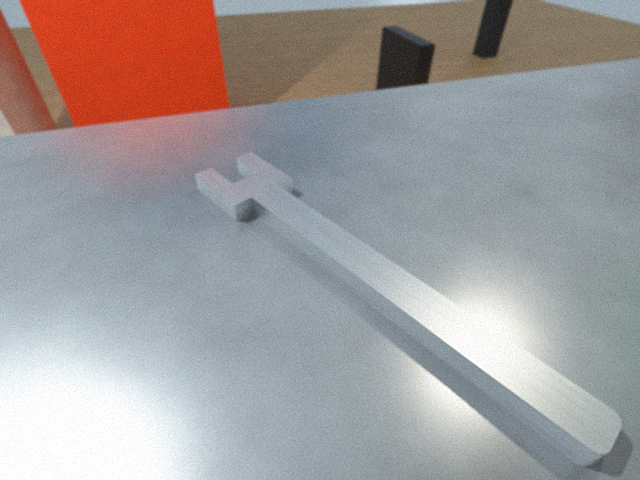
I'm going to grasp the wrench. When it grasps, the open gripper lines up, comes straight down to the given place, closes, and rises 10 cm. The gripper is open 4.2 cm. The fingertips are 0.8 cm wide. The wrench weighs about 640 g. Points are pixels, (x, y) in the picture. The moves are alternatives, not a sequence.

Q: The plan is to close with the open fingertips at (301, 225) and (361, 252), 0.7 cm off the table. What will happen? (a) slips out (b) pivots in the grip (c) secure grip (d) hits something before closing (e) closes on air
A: d

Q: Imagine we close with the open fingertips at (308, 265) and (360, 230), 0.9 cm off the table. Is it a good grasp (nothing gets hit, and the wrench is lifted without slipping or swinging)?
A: Yes.

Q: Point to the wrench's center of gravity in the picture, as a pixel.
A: (336, 250)

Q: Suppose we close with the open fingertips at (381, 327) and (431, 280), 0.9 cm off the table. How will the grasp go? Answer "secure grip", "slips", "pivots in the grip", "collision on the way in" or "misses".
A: pivots in the grip

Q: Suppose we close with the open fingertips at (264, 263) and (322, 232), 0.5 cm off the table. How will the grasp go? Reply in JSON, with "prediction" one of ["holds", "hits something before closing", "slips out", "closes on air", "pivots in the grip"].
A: {"prediction": "hits something before closing"}

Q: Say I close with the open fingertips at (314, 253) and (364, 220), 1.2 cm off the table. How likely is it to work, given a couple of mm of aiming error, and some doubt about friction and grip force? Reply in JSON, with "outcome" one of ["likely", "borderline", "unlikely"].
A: {"outcome": "borderline"}

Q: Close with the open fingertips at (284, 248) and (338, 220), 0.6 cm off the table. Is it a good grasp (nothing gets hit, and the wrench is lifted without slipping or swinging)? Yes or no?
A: Yes

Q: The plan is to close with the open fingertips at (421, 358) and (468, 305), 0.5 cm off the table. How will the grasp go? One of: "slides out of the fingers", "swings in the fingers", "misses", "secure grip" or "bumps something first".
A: swings in the fingers
